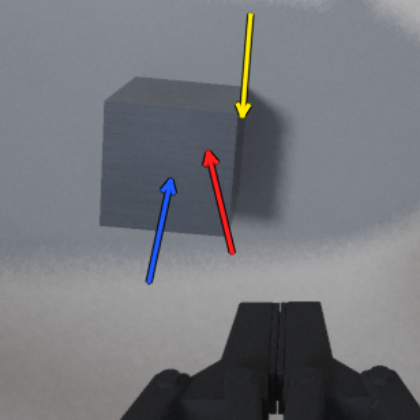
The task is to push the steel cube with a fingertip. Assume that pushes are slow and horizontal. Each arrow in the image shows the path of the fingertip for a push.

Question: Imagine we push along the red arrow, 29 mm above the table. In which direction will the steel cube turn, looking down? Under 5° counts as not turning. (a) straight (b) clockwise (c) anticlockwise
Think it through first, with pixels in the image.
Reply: The push goes from (232, 252) to (208, 152).
In the image, it goes mostly up.
The center of mass is at (178, 151).
The push's line passes right of the center of mass.
Pushing up, right of the center of mass, turns it counterclockwise.
Answer: c
